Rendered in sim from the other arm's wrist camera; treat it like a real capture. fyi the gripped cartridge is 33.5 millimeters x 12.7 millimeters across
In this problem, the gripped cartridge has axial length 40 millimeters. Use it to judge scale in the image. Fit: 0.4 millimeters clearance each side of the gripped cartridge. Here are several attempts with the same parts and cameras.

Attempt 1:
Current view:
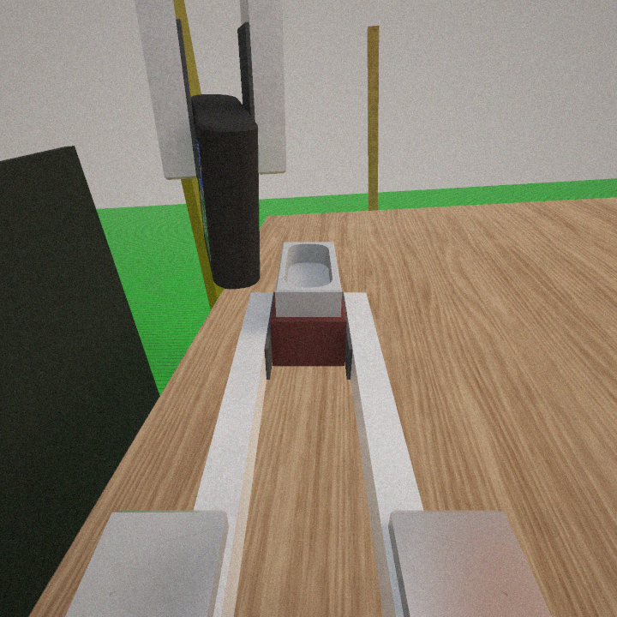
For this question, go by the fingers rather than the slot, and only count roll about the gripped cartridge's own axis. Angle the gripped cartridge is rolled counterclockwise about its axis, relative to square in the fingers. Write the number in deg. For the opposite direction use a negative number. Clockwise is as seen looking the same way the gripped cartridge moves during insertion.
0
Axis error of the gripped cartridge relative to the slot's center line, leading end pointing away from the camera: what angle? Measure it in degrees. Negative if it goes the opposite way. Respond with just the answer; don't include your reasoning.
10
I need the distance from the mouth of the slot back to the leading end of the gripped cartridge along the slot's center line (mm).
3.0

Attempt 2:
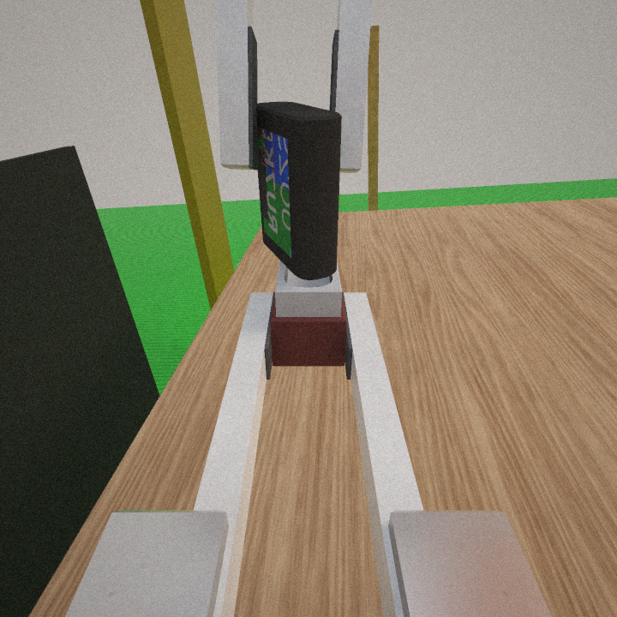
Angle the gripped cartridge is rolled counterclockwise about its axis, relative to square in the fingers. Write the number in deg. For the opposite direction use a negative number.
26
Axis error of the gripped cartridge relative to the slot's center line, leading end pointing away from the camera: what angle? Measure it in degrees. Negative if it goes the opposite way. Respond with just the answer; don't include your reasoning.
4
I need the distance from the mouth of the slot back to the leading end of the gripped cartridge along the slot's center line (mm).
2.4

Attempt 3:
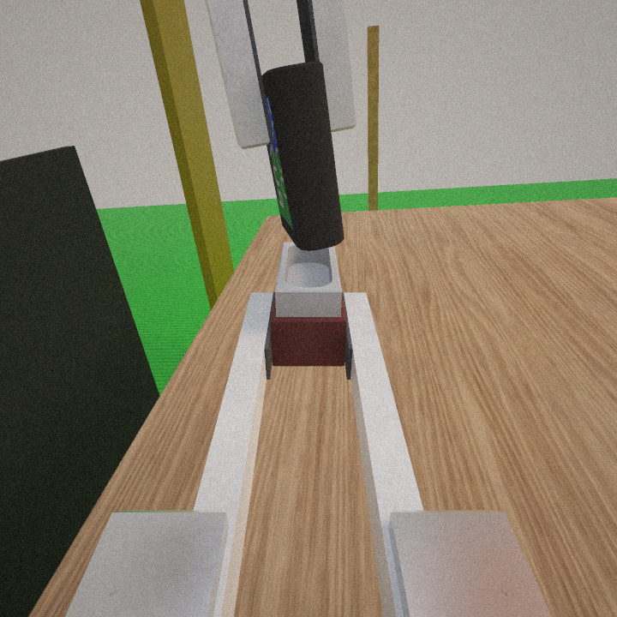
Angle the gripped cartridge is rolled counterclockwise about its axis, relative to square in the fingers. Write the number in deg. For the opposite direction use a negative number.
0
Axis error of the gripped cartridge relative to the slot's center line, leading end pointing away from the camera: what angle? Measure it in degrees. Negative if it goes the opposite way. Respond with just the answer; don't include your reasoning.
-1
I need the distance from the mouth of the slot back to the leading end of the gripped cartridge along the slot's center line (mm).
10.5

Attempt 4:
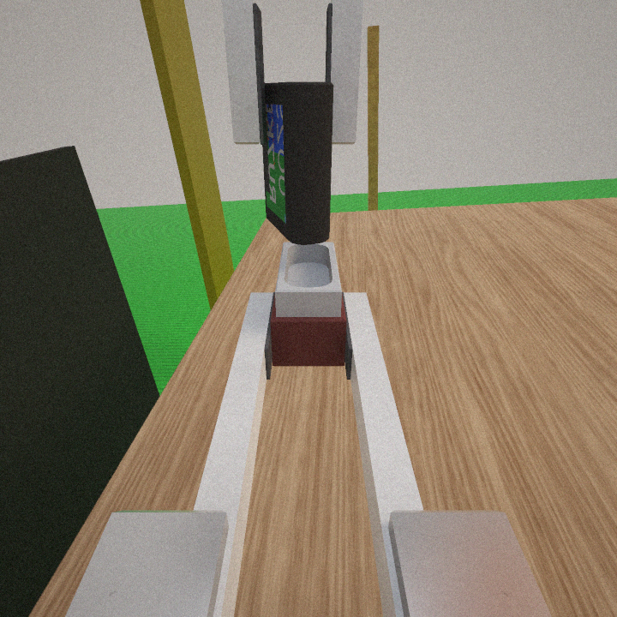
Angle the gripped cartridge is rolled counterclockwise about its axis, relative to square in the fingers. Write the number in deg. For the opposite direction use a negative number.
20
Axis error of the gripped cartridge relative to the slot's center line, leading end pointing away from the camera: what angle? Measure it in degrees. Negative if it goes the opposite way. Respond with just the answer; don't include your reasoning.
0
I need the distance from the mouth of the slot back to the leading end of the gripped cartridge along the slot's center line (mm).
7.9

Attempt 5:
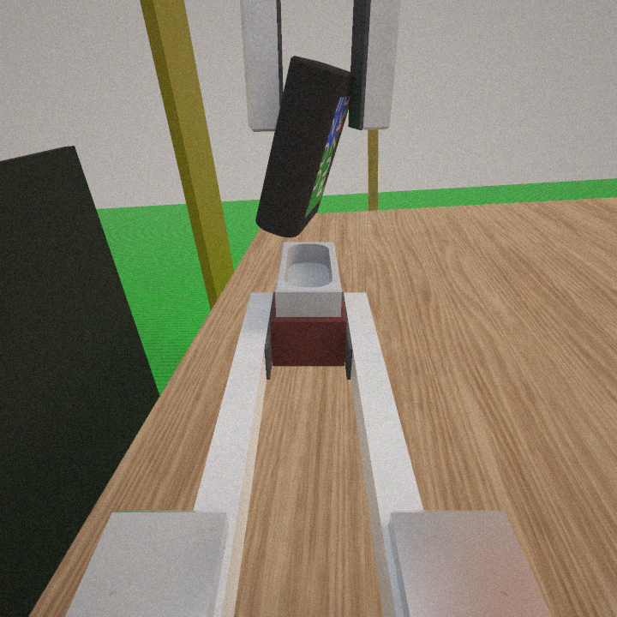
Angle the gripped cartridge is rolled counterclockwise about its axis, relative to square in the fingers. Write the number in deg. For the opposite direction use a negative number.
-26
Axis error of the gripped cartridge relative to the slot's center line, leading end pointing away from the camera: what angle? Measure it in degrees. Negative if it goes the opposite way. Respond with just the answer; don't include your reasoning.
5
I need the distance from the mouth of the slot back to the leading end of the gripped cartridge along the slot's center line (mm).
13.0

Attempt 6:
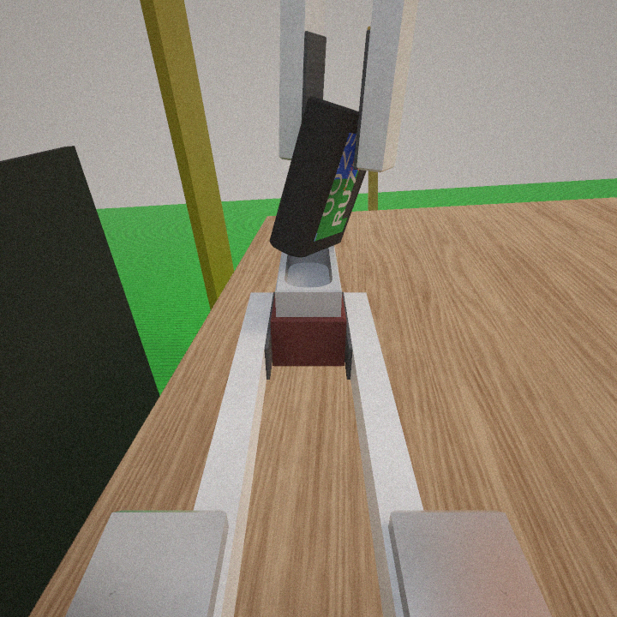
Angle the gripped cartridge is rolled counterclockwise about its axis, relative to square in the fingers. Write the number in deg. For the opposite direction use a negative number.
1
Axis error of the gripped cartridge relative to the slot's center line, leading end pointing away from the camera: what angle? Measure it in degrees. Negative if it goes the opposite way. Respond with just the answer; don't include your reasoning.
0
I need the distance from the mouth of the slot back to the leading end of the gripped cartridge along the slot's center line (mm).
3.4

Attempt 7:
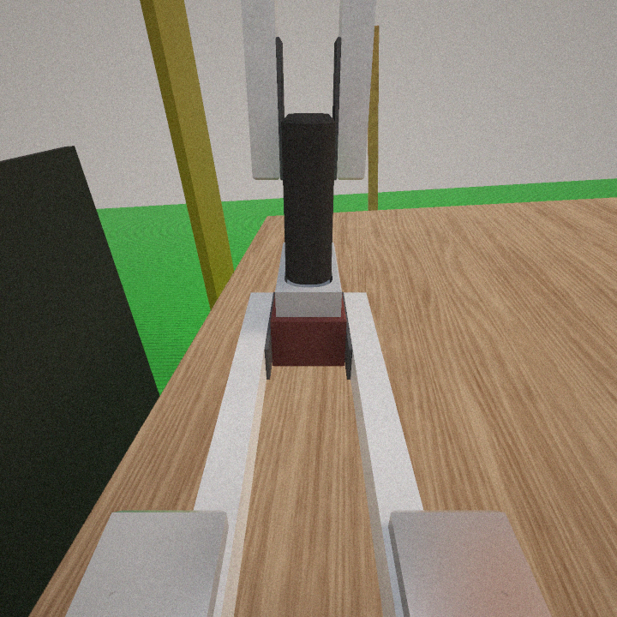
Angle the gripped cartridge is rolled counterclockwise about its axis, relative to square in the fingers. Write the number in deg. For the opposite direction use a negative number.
0
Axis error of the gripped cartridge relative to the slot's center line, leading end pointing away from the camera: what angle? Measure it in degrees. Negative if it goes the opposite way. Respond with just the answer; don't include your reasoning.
0
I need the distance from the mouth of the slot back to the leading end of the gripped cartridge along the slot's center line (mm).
0.3

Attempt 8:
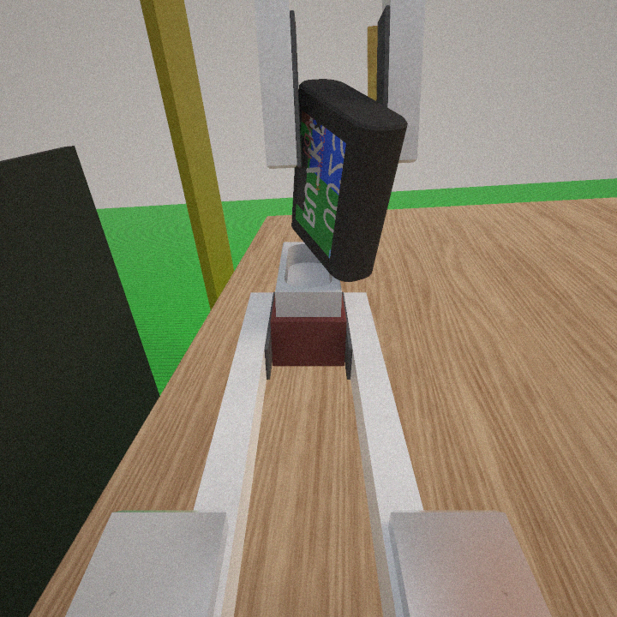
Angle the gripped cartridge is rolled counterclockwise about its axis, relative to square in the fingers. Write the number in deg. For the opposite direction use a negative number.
26
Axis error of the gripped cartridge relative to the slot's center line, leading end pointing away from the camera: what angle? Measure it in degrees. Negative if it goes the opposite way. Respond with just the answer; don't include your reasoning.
15
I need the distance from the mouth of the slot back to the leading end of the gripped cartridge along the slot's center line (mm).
5.8
